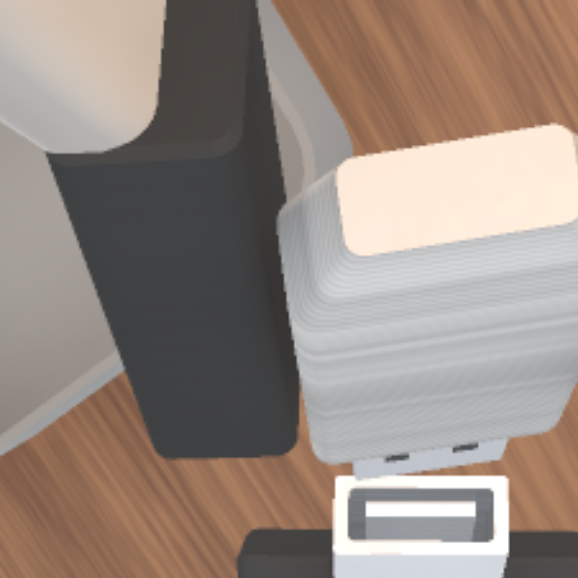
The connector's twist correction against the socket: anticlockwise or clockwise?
The twist correction is clockwise.

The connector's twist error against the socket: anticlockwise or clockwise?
The twist error is anticlockwise.

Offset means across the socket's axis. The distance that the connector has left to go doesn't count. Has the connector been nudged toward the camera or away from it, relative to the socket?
Away from it

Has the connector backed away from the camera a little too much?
Yes

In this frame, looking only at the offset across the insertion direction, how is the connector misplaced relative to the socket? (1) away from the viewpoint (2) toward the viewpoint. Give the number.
1

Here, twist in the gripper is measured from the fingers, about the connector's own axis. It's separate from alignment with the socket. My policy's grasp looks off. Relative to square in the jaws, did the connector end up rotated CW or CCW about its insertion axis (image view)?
CCW

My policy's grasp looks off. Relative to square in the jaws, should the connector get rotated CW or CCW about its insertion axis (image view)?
CW

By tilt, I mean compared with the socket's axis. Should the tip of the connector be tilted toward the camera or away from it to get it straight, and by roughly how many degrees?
Toward the camera, 13°

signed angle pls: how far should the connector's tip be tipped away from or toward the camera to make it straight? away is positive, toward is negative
-13°

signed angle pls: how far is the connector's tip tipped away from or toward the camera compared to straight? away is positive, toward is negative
+13°
